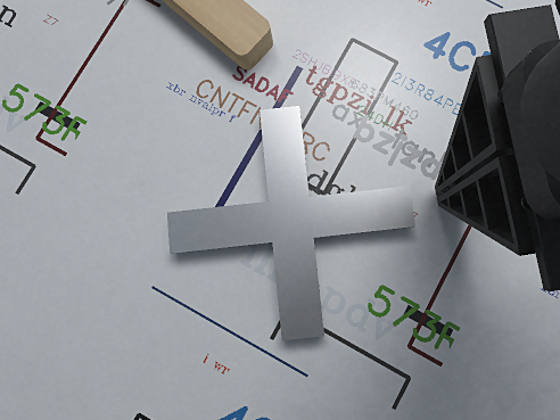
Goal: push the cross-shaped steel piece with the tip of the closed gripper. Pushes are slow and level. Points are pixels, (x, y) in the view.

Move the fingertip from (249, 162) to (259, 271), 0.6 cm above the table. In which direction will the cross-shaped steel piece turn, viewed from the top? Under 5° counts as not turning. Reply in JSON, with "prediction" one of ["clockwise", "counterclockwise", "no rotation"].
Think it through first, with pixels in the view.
In the view, it goes mostly down.
The center of mass is at (291, 220).
The push's line passes left of the center of mass.
Pushing down, left of the center of mass, turns it counterclockwise.
Answer: {"prediction": "counterclockwise"}
